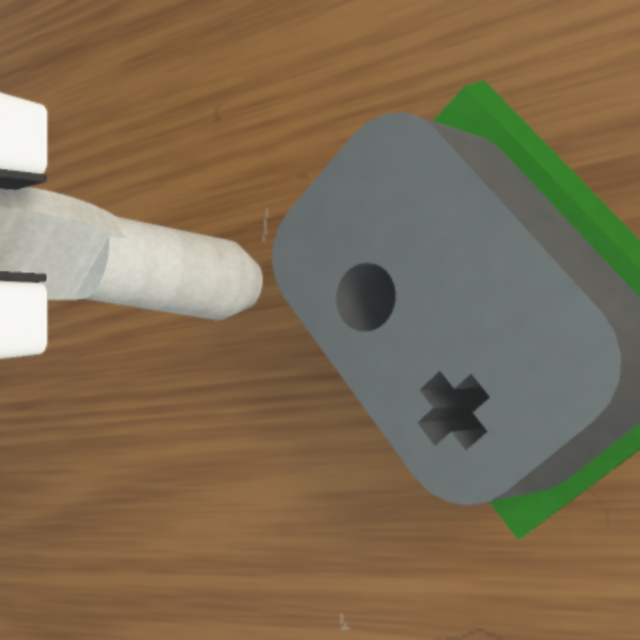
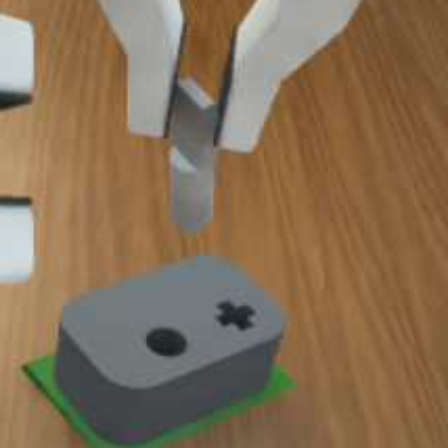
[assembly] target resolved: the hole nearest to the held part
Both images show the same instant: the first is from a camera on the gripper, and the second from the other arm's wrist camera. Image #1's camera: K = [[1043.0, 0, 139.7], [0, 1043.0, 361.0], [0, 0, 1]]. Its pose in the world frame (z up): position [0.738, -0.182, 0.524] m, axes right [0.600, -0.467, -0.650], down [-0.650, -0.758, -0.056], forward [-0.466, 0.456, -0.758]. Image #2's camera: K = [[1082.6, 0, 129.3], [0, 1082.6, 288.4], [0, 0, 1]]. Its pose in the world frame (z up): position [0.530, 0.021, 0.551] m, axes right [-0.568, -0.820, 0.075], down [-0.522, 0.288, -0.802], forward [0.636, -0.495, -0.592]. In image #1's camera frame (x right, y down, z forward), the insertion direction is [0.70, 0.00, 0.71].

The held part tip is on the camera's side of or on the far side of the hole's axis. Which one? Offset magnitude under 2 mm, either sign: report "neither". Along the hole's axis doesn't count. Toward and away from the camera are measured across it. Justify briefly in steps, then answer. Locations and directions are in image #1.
Image #1: tip at x=247, y=284, hole at x=365, y=297
Image #2: tip at x=190, y=223, hole at x=166, y=342
Let g be the gap along the axis, d the offset away from image #1's camera, and s the offset downward in image #1
s ≈ -0.4 mm
In image #1 it looks 14.8 mm out along the axis: 0.54 g + 0.84 d = 14.8
In image #2 it looks 28.3 mm out along the axis: 0.74 g - 0.68 d - 0.04 s = 28.3
Solving: g = 34.2 mm, d = -4.4 mm
Answer: Camera's side

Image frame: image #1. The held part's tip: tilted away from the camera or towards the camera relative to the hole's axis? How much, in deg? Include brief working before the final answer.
If it were straight, the held part would be seen about 39° from end-on
It's seen about 54° from end-on
Its rear end leans 54 - 39 = 15° away from the camera, so its tip points towards the camera
Answer: Towards, 15 degrees

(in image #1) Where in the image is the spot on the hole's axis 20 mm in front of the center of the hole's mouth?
x=287, y=291

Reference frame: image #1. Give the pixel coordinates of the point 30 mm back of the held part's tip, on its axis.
x=34, y=245

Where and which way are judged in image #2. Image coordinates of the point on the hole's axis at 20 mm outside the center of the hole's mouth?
x=178, y=281

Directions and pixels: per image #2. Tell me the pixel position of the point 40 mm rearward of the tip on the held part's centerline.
x=195, y=98

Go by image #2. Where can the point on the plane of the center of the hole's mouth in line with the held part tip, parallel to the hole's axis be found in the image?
x=168, y=330

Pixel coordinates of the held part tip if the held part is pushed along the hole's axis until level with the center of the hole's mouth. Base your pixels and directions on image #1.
x=390, y=296

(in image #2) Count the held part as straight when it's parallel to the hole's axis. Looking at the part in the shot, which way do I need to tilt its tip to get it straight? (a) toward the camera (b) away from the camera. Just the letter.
a

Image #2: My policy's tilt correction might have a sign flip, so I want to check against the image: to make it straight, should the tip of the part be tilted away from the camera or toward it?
The tip should be tilted toward the camera.

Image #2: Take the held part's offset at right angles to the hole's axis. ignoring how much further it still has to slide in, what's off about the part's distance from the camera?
it's too far
